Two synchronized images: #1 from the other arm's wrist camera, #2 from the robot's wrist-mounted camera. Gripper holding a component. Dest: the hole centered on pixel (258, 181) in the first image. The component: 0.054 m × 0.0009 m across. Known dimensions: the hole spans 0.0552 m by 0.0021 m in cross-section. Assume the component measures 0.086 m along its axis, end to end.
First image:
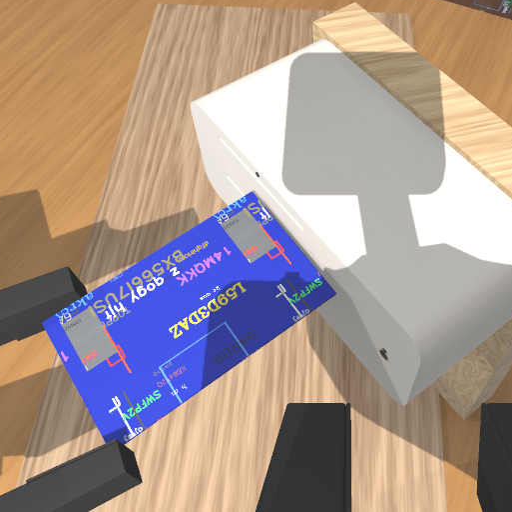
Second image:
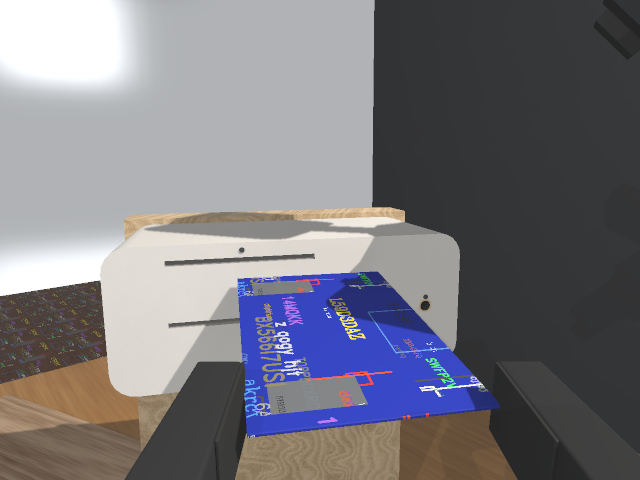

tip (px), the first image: (292, 239)
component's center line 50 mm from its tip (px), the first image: (171, 320)
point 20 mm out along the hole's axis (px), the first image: (212, 207)
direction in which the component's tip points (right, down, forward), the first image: [0.80, -0.54, 0.26]
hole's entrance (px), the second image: (242, 260)
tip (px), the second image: (309, 275)
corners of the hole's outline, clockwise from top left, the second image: (165, 261), (313, 253), (314, 258), (165, 266)
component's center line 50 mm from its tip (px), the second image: (340, 337)
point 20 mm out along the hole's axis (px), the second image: (245, 272)
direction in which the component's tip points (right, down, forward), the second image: [-0.19, -0.27, 0.94]
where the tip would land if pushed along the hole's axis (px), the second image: (307, 273)
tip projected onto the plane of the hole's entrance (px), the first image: (299, 235)
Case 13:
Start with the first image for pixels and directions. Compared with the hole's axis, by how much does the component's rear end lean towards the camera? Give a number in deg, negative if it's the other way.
-7
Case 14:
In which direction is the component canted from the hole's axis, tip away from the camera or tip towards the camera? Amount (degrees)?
towards, 7°
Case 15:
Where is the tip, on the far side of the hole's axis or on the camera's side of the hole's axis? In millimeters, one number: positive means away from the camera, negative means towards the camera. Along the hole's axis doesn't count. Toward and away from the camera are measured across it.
-7.6
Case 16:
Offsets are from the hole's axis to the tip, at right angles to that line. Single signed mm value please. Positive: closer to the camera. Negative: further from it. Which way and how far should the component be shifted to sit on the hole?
-7.6
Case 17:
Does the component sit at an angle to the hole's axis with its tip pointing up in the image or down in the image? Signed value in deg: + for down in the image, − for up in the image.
-2
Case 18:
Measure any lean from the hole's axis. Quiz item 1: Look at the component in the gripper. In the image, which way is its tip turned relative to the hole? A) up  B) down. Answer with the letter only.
A
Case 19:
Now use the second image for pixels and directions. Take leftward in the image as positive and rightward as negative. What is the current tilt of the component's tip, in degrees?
-2°
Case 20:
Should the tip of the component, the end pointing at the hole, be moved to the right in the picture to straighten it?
No
